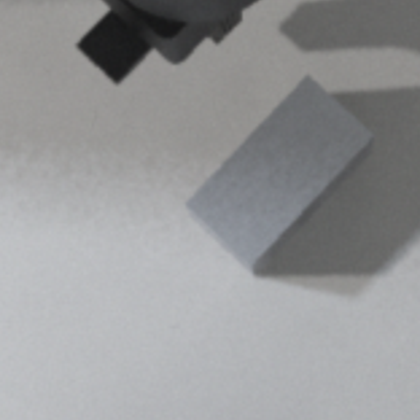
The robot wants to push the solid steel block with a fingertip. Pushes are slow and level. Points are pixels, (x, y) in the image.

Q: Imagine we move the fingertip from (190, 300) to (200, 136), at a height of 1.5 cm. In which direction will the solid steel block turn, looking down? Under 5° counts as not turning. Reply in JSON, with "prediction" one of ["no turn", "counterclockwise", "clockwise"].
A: {"prediction": "clockwise"}

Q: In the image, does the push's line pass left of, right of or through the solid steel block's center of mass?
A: Left of it

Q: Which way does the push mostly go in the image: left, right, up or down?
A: up
